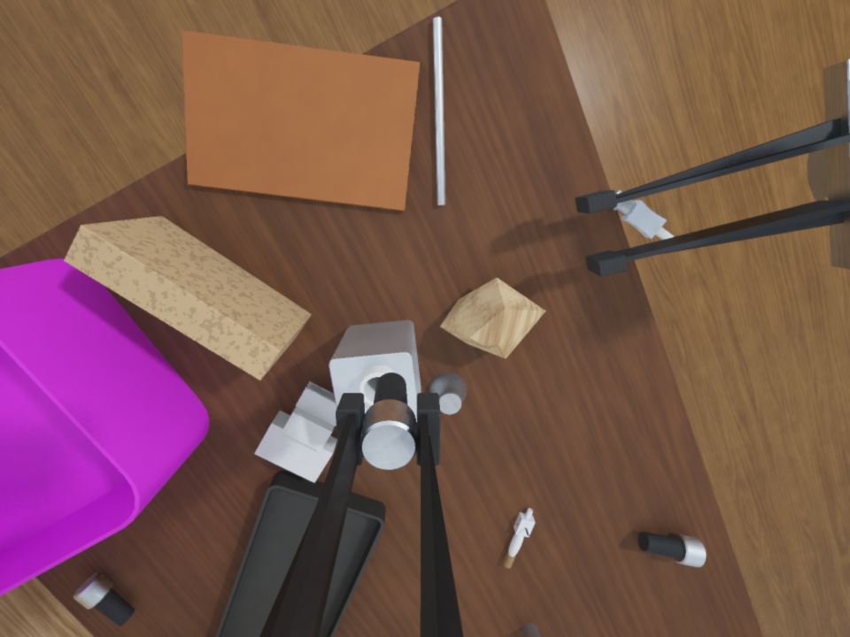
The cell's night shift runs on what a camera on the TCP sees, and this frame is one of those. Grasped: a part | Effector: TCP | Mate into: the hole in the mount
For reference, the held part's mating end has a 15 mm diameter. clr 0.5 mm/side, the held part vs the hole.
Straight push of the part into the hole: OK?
No. Swing the part's rear end 3° to the left, pivoting on its tip. Move the part 6.0 mm to the left and 18.9 mm away from the viewer. Then slide it straight in.
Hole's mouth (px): (378, 390)
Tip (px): (391, 385)
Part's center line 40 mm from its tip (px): (389, 438)
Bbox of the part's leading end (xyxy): [376, 372, 406, 399]
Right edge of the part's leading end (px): (406, 387)
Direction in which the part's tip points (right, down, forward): [-0.05, -0.32, 0.95]
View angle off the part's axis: 29°
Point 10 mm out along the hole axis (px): (376, 399)
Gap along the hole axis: 29.2 mm
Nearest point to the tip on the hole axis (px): (372, 419)
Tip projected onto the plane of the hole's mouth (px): (395, 360)
